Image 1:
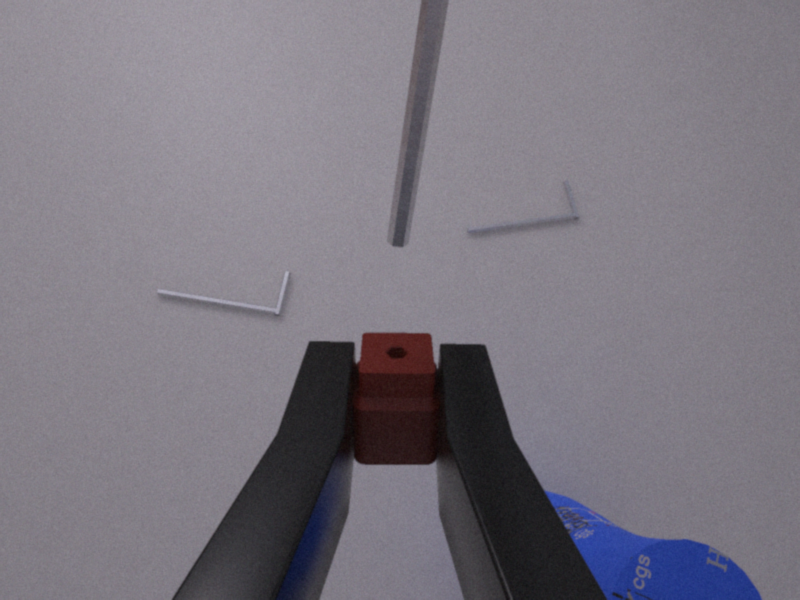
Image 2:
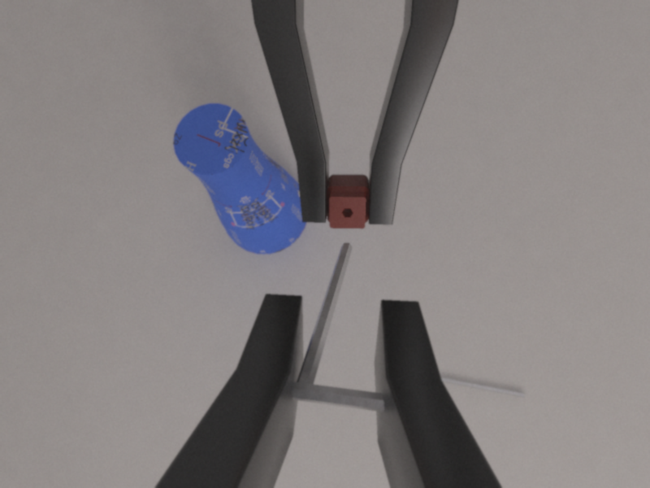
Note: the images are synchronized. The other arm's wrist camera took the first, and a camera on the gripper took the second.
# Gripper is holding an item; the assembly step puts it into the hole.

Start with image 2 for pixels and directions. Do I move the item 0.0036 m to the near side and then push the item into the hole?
Not yet. Swing the item's back end 7.2° right, pivoting on its tip. Then make that move, and push it straight in.
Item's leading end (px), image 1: (397, 243)
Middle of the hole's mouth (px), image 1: (397, 351)
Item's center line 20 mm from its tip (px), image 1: (414, 132)
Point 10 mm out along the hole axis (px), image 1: (397, 308)
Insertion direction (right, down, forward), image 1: [-0.02, 0.86, 0.51]
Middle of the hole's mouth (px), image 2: (347, 213)
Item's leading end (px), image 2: (346, 246)
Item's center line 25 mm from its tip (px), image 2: (335, 284)
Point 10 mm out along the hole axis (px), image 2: (346, 223)
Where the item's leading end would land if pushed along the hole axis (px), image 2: (347, 221)
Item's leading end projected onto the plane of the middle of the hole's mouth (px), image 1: (395, 341)
